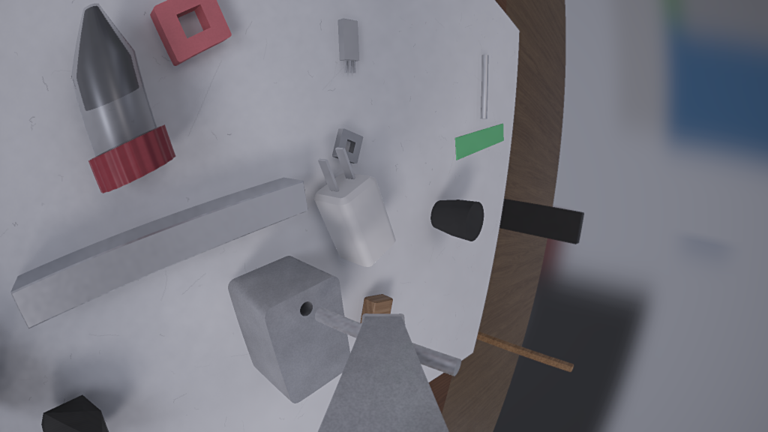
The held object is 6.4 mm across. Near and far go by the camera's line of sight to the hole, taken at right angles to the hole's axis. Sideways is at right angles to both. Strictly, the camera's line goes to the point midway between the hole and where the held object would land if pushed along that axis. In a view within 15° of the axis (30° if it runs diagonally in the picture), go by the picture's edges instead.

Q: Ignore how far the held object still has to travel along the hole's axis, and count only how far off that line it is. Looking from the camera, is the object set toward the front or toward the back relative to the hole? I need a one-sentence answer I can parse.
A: It is set toward the back.

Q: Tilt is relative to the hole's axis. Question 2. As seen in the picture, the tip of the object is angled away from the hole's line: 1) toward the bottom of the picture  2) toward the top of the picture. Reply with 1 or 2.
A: 1

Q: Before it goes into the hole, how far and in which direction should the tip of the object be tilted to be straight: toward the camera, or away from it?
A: 6° away from the camera

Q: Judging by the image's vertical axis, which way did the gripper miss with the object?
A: Up

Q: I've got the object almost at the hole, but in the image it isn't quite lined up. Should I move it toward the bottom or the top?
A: bottom

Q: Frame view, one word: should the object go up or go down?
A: down
